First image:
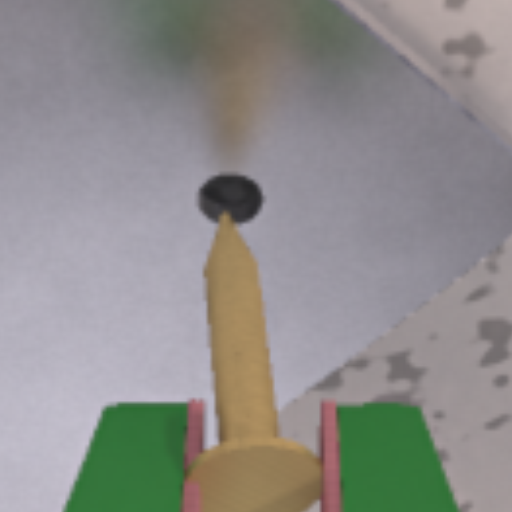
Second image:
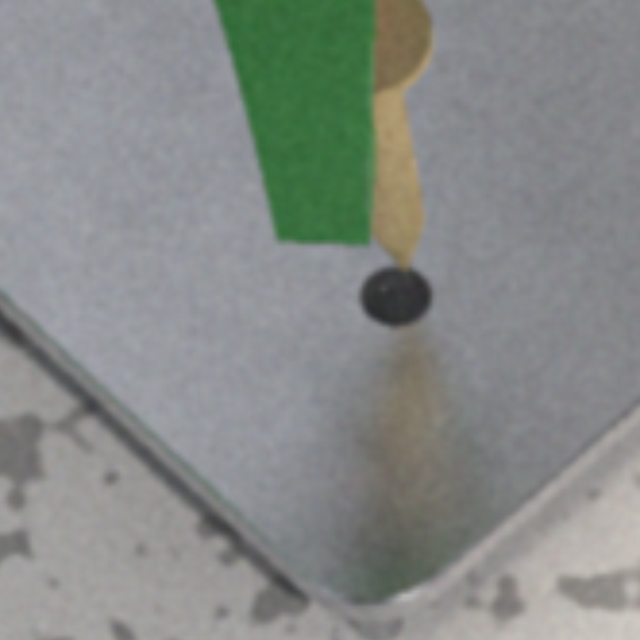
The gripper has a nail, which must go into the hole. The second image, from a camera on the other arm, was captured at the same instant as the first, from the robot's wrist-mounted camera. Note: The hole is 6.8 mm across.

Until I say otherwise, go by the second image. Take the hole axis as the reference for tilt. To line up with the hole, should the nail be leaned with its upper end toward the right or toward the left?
Its upper end should be leaned toward the right.

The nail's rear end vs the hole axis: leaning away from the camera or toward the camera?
toward

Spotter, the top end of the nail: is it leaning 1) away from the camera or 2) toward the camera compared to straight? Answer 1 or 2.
2
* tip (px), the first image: x=225, y=215
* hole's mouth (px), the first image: x=230, y=199
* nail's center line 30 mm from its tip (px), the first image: x=250, y=450
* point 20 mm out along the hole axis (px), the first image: x=229, y=332
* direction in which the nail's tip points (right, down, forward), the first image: [-0.06, -0.52, 0.85]
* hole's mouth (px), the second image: x=396, y=296
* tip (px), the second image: x=405, y=267
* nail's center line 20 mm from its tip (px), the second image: x=380, y=139
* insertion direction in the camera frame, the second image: [-0.02, 0.42, 0.91]
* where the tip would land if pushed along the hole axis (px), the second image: x=407, y=292
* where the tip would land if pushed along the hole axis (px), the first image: x=225, y=192
